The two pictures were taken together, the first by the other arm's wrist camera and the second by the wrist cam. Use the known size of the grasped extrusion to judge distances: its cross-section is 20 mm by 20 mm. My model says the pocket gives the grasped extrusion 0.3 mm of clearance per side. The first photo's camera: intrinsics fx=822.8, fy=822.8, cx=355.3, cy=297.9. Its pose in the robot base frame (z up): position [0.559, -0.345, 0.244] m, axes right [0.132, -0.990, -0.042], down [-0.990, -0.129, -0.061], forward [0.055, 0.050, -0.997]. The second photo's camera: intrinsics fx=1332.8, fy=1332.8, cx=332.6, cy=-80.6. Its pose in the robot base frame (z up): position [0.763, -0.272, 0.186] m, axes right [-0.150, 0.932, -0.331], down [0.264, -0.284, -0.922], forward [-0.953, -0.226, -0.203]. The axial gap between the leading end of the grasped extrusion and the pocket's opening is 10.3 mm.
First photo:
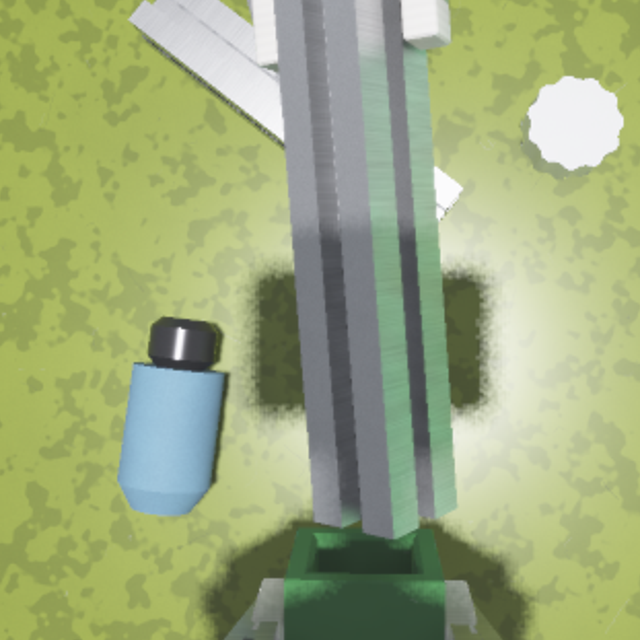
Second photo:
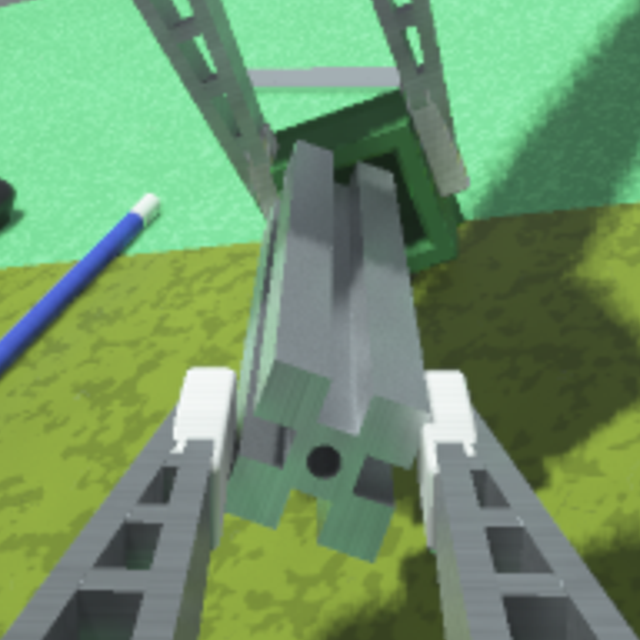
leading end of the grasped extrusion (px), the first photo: [386, 514]
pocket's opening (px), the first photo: [364, 552]
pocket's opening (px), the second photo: [363, 214]
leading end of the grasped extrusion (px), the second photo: [327, 202]
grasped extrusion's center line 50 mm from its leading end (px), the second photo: [326, 296]
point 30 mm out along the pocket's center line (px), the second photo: [355, 270]
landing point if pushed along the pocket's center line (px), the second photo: [331, 186]
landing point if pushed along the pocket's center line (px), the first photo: [385, 566]
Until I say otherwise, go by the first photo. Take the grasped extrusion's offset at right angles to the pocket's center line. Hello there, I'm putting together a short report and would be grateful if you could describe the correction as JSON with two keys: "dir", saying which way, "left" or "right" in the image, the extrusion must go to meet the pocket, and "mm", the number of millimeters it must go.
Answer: {"dir": "left", "mm": 4}
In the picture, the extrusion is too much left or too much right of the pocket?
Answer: Too much right
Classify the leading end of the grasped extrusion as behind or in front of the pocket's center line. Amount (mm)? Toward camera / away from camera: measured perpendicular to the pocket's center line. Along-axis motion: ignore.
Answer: in front, 8 mm
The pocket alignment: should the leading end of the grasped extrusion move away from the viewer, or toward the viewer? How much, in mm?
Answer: away, 8 mm
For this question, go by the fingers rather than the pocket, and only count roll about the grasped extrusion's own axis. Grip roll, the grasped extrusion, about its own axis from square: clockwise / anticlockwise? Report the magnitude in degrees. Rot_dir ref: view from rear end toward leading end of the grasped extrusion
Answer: clockwise, 19°
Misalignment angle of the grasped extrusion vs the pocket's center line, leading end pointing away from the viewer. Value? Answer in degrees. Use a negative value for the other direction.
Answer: 0
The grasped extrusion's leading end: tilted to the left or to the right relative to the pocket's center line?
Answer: right
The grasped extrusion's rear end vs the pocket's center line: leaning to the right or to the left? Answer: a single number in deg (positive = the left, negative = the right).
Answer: 5
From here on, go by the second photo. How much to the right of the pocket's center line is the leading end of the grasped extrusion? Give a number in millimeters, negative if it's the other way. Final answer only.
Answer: -8
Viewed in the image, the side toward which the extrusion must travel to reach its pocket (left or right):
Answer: Right
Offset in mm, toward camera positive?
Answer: 5 mm
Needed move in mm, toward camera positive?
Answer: -5 mm
